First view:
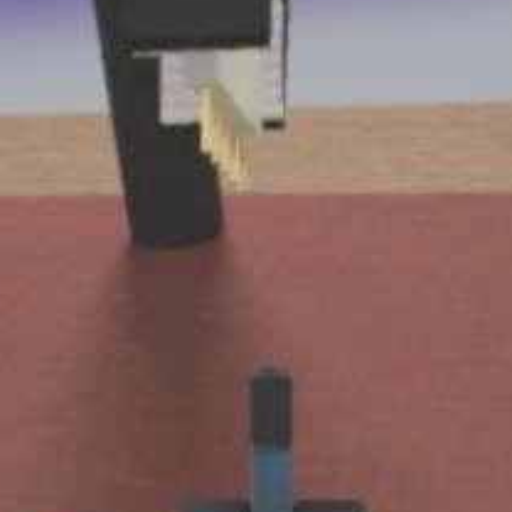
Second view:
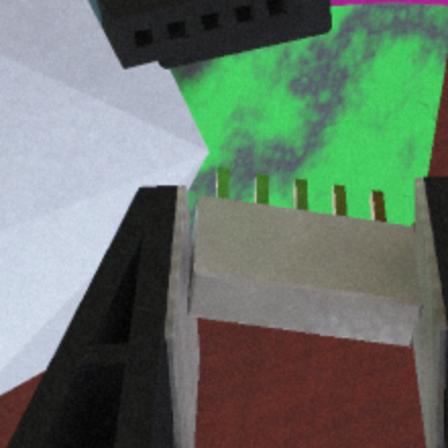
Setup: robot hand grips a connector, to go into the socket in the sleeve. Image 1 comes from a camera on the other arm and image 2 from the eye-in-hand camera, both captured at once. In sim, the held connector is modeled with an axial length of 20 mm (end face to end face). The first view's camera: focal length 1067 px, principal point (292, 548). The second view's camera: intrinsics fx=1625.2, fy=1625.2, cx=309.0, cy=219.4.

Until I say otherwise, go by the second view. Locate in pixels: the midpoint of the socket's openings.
(210, 22)
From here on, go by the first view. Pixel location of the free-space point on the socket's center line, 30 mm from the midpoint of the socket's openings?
(268, 141)
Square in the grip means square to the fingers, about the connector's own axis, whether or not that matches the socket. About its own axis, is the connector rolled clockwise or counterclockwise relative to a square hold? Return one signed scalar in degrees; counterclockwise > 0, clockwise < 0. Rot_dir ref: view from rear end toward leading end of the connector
-12
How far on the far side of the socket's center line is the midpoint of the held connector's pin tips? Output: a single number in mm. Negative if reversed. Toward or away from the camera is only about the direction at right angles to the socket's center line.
-1
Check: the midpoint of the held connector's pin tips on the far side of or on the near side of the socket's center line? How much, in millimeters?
Near side, 1 mm
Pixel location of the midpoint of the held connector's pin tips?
(225, 173)
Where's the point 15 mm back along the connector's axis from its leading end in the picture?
(224, 61)
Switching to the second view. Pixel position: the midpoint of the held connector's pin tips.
(300, 184)
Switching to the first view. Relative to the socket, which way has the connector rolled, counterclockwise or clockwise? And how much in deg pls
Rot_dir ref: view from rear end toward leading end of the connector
Clockwise, 17°
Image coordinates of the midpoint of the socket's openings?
(270, 371)
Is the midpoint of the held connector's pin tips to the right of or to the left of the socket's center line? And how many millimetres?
Left, 6 mm
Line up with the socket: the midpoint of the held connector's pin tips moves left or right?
Right
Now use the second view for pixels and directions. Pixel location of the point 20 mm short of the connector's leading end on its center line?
(304, 310)
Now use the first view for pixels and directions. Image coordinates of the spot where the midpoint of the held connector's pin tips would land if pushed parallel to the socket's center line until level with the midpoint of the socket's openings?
(228, 372)
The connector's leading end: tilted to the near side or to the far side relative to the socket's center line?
Near side
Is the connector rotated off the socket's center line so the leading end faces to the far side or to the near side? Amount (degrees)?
Near side, 16°
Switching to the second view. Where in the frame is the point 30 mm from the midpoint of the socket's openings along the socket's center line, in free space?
(296, 150)
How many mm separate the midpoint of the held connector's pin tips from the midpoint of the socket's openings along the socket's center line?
26 mm
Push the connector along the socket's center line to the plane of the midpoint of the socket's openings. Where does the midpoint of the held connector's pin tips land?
(226, 70)
